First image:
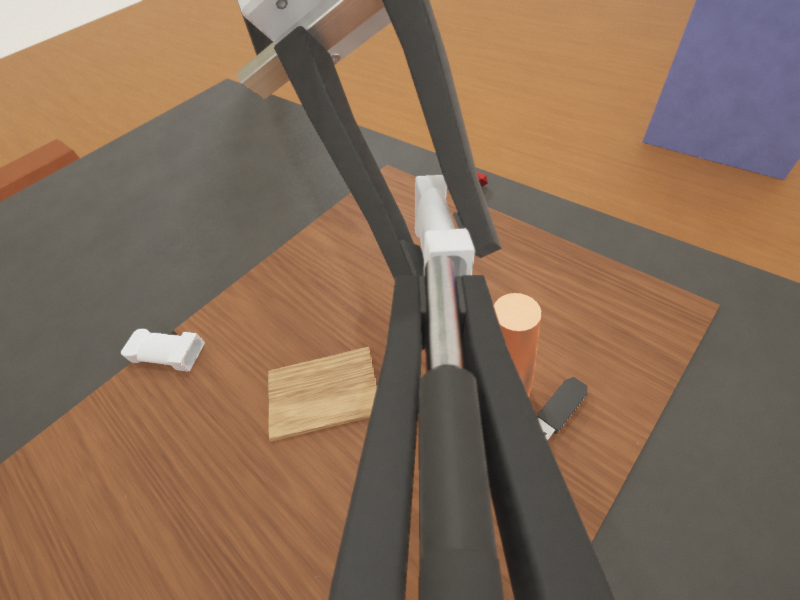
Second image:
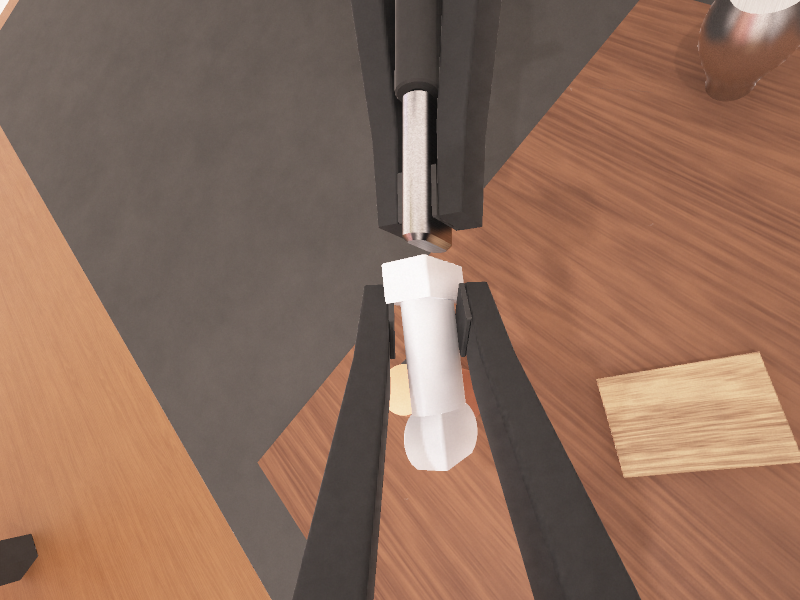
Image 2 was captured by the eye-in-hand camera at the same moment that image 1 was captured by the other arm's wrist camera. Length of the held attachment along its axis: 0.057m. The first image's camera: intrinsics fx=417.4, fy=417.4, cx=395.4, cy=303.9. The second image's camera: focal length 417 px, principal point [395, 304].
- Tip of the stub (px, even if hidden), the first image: [438, 279]
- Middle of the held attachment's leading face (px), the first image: [449, 283]
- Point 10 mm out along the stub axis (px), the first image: [437, 259]
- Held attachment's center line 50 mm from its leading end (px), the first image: [430, 207]
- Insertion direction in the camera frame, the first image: [-0.03, 0.71, -0.71]
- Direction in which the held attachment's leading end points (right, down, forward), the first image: [0.07, 0.68, -0.73]
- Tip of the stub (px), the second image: [428, 246]
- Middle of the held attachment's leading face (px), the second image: [423, 265]
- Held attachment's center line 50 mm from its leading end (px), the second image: [442, 433]
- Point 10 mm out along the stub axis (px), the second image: [428, 281]
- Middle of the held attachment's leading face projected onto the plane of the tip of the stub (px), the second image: [423, 251]
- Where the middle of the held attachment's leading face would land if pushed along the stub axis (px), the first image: [450, 292]
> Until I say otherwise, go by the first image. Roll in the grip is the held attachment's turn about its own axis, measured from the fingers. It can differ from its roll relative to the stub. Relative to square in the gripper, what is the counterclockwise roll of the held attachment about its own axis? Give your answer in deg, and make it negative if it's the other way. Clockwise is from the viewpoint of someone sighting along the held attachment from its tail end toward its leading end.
+31
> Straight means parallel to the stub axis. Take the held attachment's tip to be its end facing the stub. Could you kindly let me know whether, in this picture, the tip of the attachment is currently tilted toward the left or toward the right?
The tip is tilted toward the right.
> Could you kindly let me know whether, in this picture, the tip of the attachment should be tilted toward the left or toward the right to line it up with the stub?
The tip should be tilted toward the left.
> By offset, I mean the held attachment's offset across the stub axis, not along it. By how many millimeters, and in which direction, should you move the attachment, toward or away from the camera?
6.0 mm toward the camera
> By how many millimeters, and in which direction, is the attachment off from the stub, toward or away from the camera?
6.0 mm away from the camera
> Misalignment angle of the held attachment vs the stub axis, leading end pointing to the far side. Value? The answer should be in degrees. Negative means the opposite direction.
-1
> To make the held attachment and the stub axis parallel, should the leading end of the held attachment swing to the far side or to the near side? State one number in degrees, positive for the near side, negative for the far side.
-1
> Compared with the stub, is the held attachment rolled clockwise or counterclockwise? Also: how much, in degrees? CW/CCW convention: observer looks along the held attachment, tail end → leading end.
0 deg
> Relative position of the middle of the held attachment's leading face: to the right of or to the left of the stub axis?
Right
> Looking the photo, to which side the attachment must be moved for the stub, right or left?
Left
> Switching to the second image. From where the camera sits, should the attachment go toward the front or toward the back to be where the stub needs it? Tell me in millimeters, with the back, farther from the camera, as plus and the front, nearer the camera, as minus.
-6.8 mm
